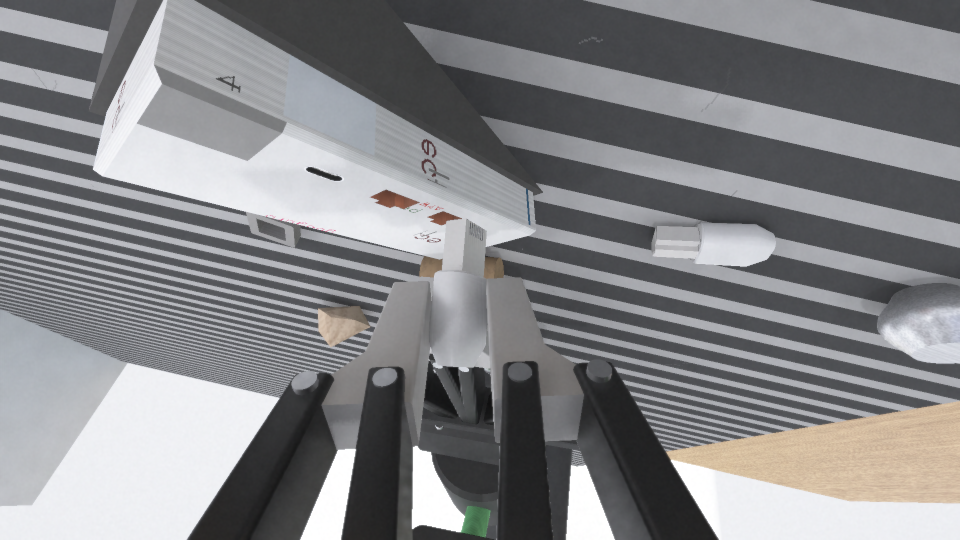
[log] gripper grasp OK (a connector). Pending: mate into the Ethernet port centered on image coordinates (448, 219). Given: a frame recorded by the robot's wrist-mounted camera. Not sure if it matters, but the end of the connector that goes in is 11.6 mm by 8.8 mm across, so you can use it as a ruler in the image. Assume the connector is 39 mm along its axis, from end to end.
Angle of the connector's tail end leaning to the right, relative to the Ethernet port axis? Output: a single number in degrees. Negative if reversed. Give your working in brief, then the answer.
Leading end at (467, 225)
30 mm back along its center line: (458, 330)
If it were straight, that would be at (470, 330)
The difference has a component of 11.8 px to the left
At about 3.71 px/mm, that's 11.8 / 3.71 = 3.2 mm
Its tail end leans asin(3.2 / 30) = 6° that way, so its leading end points to the right
Answer: -6
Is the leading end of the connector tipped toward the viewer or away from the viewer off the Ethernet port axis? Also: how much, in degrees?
Toward, 2°
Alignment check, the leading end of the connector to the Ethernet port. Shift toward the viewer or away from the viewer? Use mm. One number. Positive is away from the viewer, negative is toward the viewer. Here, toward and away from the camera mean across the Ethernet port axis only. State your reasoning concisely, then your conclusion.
Leading end at (467, 225), Ethernet port at (448, 219)
Gap along the axis ≈ 7.0 mm
Pushed straight in, it lands at (466, 202)
Its miss has a component of 15.8 px toward the viewer
Scale that way ≈ 1.21 px/mm
Offset = 15.8 / 1.21 = 13.1 mm
Answer: 13.1
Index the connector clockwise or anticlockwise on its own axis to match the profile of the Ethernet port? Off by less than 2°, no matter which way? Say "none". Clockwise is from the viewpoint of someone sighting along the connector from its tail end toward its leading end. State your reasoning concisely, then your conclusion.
Across its leading end, its midline runs from (454, 226) to (480, 223)
Matched to the Ethernet port, that would run from (456, 227) to (478, 223)
So it's rolled about 9° clockwise
Answer: Anticlockwise
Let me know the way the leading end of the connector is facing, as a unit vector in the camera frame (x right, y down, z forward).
[0.07, -0.97, 0.24]
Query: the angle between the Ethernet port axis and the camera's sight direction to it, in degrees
69°
